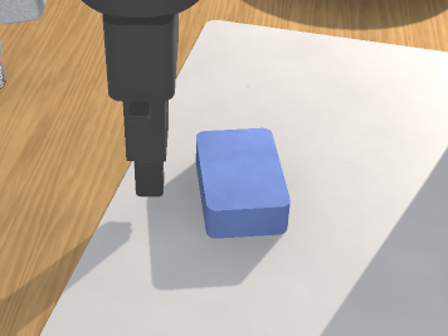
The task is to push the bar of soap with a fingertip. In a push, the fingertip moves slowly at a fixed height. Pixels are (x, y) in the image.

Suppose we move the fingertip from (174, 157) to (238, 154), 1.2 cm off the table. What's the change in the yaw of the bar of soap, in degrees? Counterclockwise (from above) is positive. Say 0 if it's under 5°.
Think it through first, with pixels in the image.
In the image, it goes mostly right.
The center of mass is at (240, 180).
The push's line passes above the center of mass.
Pushing right, above the center of mass, turns it clockwise.
Answer: -35
